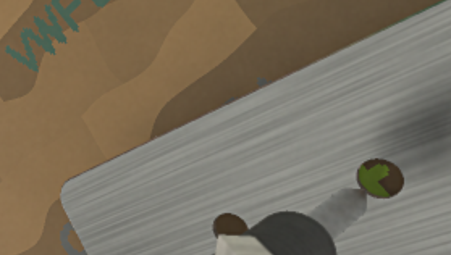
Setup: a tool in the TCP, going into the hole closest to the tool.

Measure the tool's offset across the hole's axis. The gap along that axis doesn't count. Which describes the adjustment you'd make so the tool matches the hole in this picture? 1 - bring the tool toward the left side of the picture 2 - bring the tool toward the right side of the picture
2

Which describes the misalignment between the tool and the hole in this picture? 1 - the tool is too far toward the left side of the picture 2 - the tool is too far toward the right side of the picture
1

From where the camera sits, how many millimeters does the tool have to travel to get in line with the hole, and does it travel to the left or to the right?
2.1 mm, to the right

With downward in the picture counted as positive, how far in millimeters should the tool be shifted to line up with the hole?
-3.2 mm

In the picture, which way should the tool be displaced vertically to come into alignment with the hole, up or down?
Up

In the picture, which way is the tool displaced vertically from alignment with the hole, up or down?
Down
